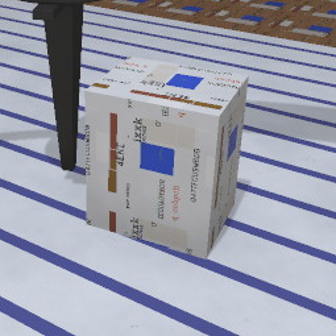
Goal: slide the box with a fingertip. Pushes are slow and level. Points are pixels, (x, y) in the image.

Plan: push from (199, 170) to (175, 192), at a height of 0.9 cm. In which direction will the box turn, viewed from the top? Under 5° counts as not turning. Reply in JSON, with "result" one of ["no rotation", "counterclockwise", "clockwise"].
{"result": "no rotation"}
